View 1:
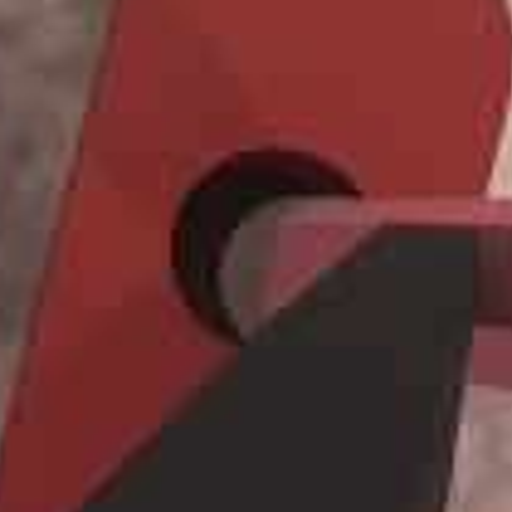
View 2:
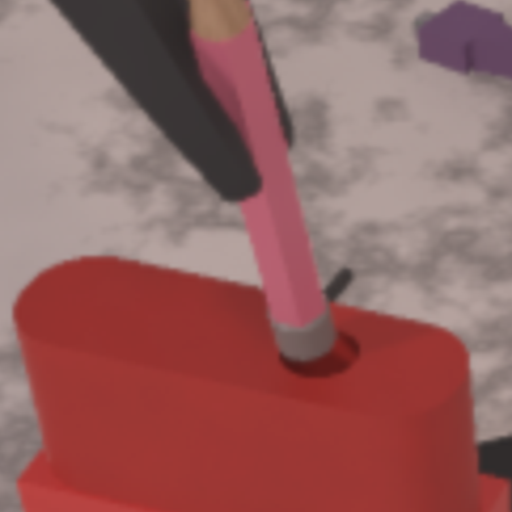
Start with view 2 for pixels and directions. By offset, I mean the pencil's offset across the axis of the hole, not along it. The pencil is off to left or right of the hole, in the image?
Left

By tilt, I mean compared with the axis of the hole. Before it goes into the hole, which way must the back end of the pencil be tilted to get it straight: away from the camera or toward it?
The back end must be tilted 14° away from the camera.

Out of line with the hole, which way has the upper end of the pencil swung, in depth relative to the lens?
Toward the lens

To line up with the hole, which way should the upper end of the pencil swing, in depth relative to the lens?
Away from the lens

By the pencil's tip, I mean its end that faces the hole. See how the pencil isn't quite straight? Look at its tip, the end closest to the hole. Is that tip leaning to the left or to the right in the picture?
Right
